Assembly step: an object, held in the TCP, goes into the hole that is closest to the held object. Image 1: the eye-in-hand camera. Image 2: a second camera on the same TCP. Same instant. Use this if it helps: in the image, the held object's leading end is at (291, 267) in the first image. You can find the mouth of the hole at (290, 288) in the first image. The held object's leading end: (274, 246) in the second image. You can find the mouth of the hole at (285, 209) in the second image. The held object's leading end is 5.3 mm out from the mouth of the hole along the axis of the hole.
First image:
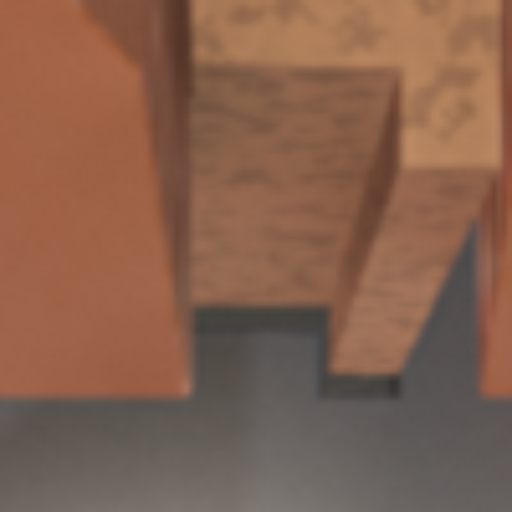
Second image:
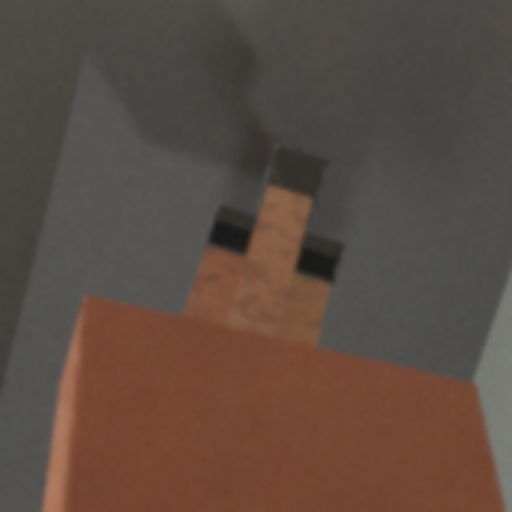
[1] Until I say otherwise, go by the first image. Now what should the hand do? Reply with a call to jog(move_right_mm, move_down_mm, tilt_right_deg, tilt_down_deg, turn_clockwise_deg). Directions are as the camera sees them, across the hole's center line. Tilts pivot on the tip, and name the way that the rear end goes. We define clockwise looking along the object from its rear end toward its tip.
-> jog(0.2, 0.0, 0, 0, 0)
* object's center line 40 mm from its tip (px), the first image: (344, 20)
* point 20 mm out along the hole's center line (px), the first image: (311, 196)
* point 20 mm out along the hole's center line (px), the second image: (238, 371)
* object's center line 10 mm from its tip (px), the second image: (251, 327)
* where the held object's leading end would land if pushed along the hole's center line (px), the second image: (285, 207)
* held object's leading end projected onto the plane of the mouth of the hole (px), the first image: (286, 288)

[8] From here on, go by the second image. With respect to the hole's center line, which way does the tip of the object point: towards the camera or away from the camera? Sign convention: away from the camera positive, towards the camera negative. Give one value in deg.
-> 0
